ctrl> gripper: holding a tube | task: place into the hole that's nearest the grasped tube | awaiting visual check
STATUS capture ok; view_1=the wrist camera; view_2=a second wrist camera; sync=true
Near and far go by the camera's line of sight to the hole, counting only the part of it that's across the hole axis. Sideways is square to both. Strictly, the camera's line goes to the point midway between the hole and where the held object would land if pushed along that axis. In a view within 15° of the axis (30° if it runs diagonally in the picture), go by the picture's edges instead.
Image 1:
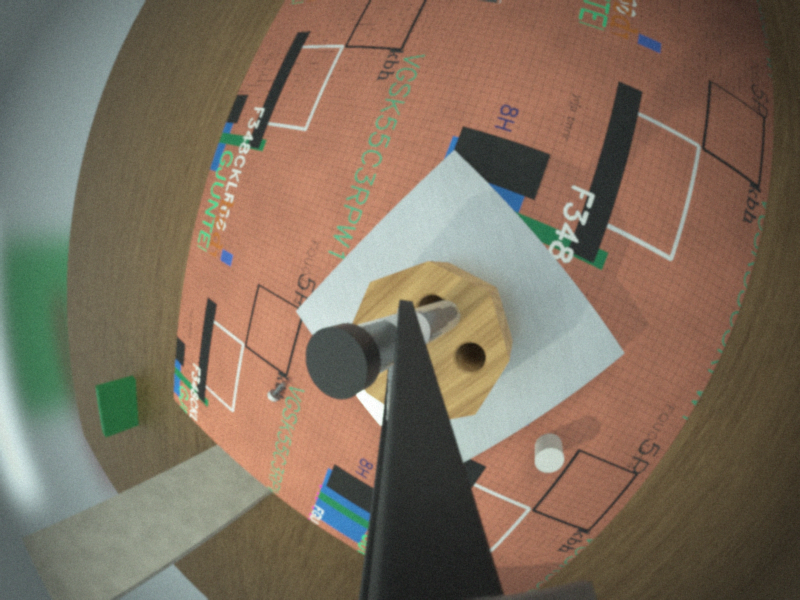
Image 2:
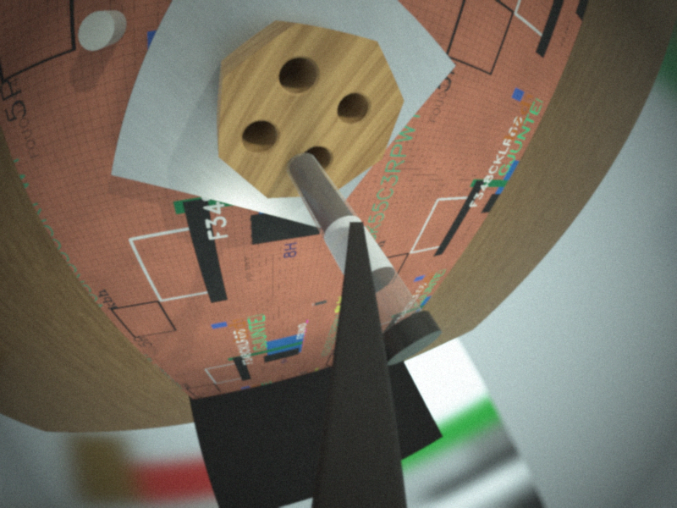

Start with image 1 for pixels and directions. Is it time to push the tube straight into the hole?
No. Shift the tube 7 mm toward the top of the picture and 7 mm away from the viewer. Then slide it straight in.
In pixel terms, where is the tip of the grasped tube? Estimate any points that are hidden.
(446, 315)
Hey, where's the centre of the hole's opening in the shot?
(432, 310)
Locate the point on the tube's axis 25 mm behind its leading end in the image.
(433, 320)
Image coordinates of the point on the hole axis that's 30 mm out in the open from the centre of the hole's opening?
(416, 316)
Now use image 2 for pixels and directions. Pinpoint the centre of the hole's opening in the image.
(316, 161)
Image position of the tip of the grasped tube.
(301, 165)
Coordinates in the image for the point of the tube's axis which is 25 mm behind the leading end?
(316, 189)
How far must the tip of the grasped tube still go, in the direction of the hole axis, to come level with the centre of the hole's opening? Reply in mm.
2 mm
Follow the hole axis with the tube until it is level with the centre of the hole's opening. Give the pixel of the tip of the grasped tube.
(300, 164)
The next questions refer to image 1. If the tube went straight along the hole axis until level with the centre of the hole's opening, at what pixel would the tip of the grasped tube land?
(446, 314)
